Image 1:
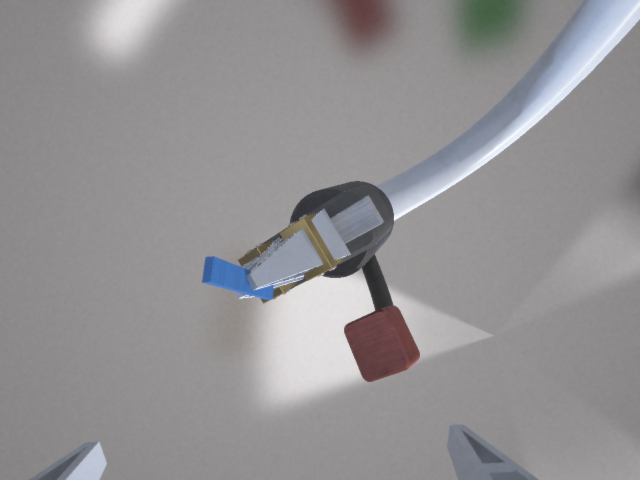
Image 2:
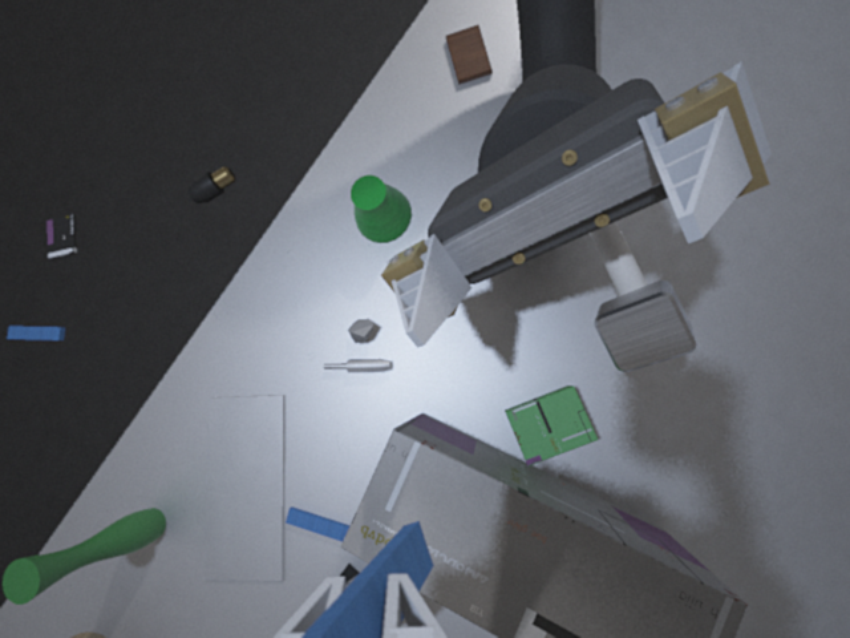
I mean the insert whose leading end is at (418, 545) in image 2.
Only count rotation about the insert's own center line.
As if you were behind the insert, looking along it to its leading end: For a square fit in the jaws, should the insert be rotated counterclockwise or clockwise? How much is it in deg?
18.0 degrees clockwise
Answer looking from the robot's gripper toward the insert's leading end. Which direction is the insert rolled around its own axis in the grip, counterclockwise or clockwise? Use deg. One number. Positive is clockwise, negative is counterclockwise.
-18.0
